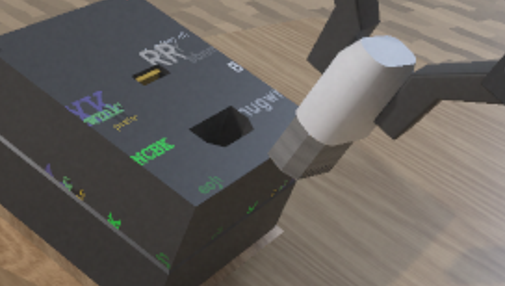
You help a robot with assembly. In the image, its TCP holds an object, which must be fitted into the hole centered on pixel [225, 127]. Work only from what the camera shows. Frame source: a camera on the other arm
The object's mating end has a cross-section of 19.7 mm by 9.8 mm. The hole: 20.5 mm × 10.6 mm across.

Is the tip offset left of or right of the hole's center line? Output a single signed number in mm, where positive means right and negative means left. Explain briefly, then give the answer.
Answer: Tip at [302, 162], hole at [225, 127]
Gap along the axis ≈ 5.2 mm
Pushed straight in, it lands at [295, 177]
Its miss has a component of 84.1 px right
Scale that way ≈ 3.72 px/mm
Offset = 84.1 / 3.72 = 22.6 mm
Final answer: 22.6
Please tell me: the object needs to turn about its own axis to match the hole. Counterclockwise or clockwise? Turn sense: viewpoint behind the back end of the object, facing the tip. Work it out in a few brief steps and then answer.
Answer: Across its tip, its midline runs from [291, 149] to [313, 176]
Matched to the hole, that would run from [288, 150] to [315, 175]
So it's rolled about 13° clockwise
Final answer: Counterclockwise
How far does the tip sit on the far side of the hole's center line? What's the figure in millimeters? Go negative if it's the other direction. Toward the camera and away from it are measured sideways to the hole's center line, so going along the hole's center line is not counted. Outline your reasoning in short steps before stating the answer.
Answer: Tip at [302, 162], hole at [225, 127]
Gap along the axis ≈ 5.2 mm
Pushed straight in, it lands at [295, 177]
Its miss has a component of 17.2 px towards the camera
Scale that way ≈ 2.12 px/mm
Offset = 17.2 / 2.12 = 8.1 mm
Final answer: -8.1
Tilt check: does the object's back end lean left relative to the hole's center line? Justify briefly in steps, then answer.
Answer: Tip at [302, 162]
30 mm back along its center line: [364, 81]
If it were straight, that would be at [345, 71]
The difference has a component of 22.2 px right
At about 4.05 px/mm, that's 22.2 / 4.05 = 5.5 mm
Its back end leans asin(5.5 / 30) = 11° that way, so its tip points left
Final answer: No
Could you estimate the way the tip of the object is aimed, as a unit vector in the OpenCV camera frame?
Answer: [-0.50, 0.70, 0.51]
